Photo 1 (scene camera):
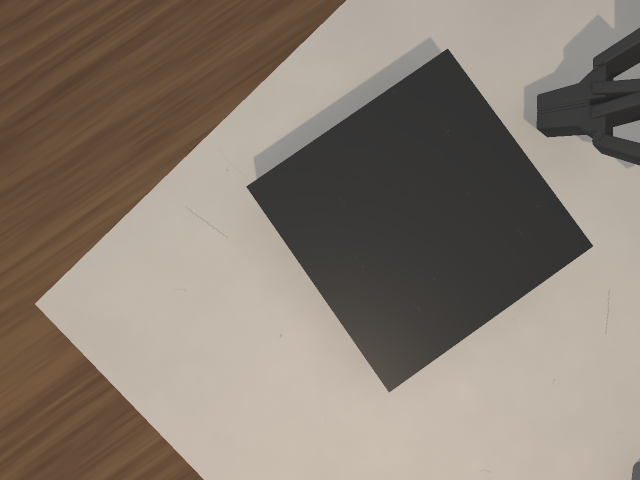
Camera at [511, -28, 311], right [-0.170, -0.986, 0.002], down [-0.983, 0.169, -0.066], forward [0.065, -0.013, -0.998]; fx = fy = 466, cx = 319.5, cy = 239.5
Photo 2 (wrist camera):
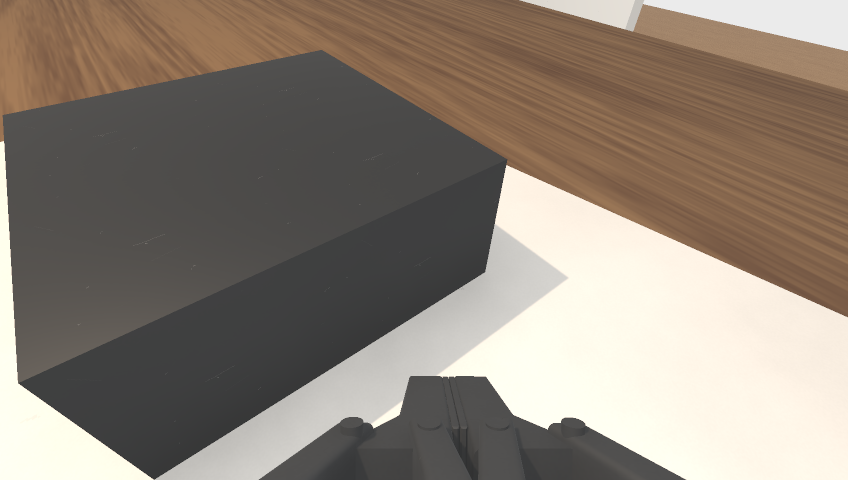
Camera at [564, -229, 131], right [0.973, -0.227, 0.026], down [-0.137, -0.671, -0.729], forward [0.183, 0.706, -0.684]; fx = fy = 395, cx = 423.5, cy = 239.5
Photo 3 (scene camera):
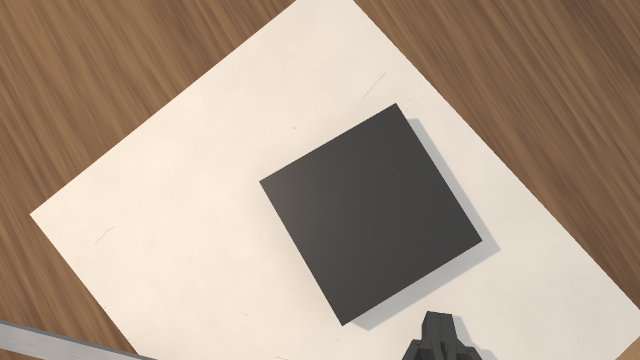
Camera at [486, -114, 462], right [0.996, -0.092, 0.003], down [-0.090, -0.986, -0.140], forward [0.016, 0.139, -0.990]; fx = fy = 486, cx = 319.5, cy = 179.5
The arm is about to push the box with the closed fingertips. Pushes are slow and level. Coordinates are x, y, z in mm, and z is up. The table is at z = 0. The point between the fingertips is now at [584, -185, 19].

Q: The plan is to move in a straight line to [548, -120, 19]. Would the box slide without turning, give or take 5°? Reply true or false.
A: true

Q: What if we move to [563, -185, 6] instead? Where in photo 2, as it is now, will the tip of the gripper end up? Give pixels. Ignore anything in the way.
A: [377, 449]

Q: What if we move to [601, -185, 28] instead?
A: [509, 388]
